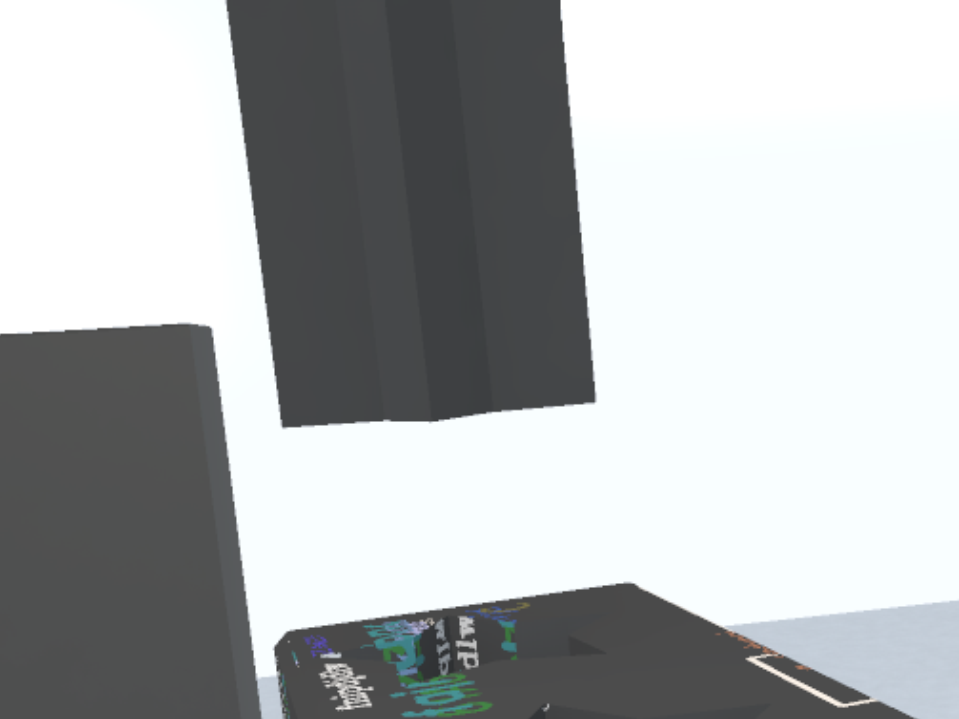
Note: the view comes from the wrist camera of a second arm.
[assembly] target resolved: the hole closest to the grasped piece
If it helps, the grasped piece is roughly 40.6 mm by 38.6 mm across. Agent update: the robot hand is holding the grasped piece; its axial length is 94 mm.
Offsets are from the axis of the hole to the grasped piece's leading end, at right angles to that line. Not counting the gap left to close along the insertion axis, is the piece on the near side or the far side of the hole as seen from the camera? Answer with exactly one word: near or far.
far
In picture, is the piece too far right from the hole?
No
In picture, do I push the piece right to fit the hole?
Yes
